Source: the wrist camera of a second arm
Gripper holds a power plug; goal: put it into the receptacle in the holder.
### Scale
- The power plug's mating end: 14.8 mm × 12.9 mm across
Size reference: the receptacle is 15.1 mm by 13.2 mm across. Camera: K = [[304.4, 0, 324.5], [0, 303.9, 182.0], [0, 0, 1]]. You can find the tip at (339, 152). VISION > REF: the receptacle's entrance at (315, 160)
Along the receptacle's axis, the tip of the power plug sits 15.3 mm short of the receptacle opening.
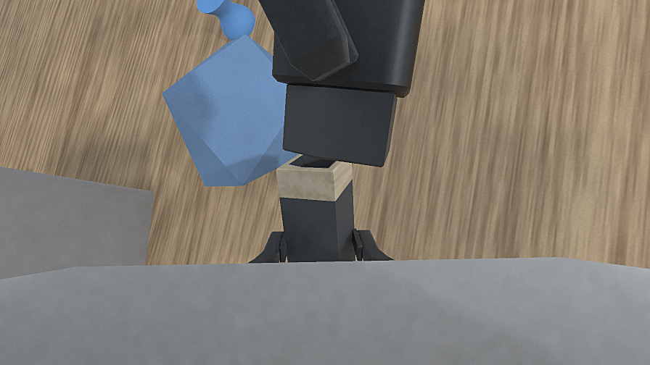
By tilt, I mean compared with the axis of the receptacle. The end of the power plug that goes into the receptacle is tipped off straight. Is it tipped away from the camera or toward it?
toward

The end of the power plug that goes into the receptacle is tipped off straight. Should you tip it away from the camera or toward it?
away

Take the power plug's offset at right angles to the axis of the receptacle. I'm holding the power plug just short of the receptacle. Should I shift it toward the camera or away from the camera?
I should shift it away from the camera.

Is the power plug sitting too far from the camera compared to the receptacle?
No

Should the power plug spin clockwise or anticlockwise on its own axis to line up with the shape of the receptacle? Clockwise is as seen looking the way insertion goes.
clockwise

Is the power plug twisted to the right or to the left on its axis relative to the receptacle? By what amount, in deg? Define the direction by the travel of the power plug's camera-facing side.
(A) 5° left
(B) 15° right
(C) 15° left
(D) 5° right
D

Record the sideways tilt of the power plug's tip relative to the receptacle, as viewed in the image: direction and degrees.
Left, 10°
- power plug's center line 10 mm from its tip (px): (348, 76)
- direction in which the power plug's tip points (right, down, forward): [-0.10, 0.96, 0.25]
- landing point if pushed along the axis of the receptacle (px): (344, 247)
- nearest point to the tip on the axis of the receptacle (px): (311, 110)
